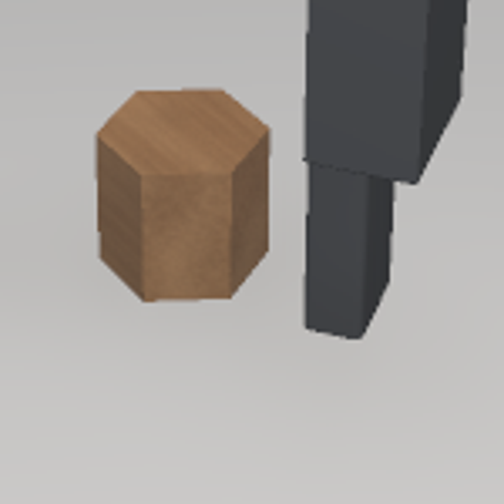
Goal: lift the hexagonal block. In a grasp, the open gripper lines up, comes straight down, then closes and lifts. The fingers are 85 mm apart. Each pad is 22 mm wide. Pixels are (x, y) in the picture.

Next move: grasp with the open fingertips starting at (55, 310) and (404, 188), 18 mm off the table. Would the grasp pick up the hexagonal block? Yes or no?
No
